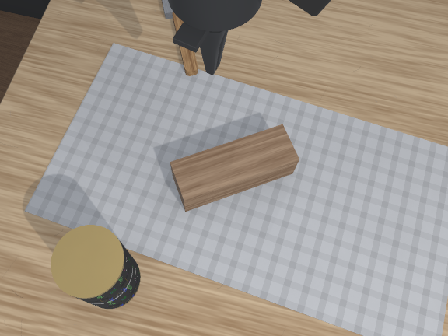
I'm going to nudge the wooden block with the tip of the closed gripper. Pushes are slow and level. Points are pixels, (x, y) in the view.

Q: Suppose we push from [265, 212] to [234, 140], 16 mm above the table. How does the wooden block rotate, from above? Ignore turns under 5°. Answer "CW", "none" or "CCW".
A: CCW
